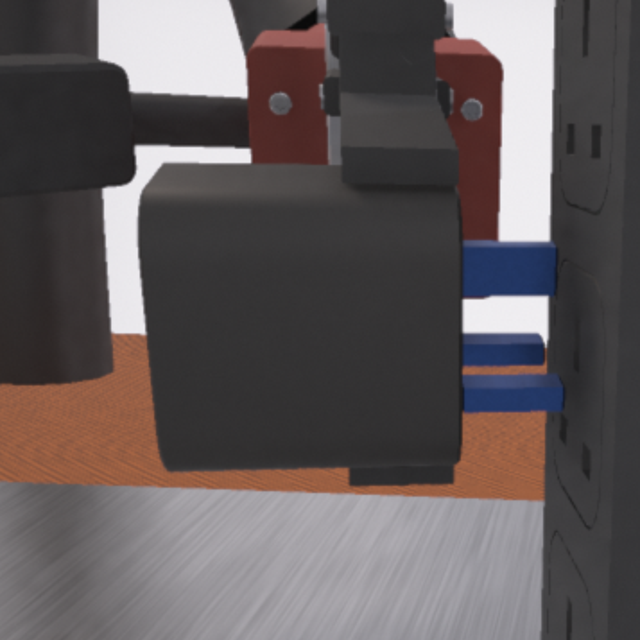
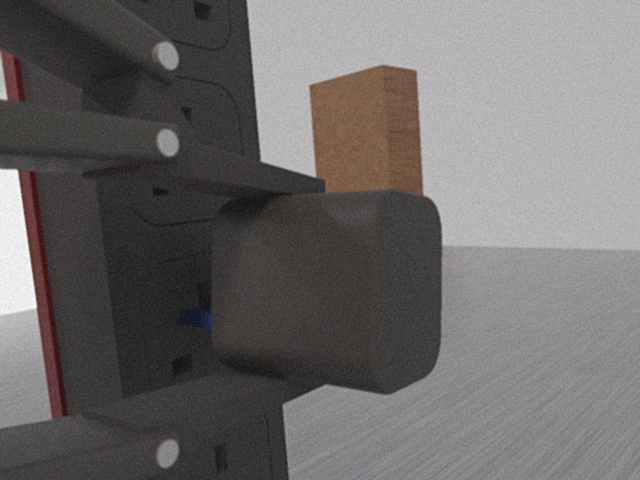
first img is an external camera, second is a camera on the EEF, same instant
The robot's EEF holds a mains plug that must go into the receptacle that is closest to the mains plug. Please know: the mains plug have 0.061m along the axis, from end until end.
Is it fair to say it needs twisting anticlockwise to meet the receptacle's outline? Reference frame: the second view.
Yes

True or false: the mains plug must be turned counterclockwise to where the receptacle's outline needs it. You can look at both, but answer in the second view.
True

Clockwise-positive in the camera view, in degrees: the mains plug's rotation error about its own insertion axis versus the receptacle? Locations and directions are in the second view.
8°

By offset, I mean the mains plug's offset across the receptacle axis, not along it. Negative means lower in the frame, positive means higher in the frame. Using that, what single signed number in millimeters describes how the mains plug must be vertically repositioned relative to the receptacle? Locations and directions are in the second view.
-12.5 mm

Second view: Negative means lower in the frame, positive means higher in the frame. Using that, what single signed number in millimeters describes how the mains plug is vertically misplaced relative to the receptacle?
+12.5 mm

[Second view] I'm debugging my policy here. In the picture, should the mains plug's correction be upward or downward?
Downward

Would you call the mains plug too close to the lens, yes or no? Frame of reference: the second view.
Yes

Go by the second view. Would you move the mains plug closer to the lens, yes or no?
No

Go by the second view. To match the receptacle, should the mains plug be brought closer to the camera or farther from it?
Farther
